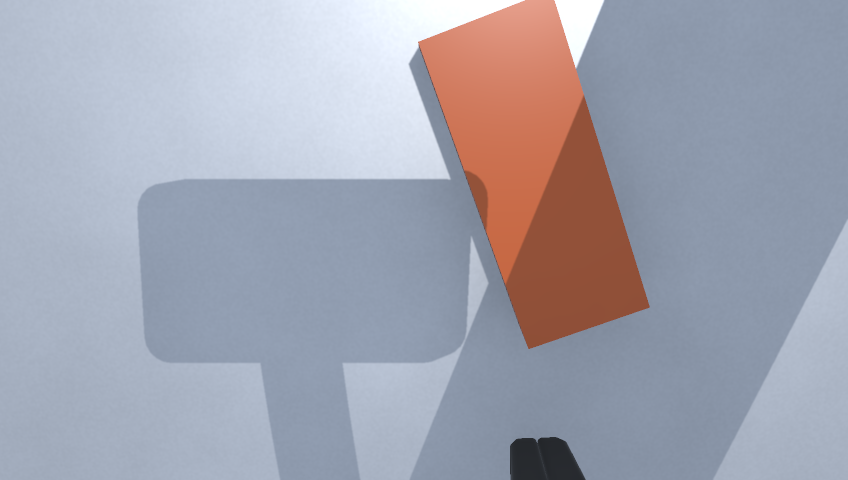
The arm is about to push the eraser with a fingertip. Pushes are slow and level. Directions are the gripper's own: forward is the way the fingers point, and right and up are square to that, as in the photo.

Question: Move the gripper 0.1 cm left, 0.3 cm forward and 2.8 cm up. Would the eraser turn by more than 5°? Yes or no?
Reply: No

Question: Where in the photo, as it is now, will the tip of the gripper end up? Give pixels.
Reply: (533, 307)

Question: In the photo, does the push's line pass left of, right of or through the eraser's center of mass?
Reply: Through it
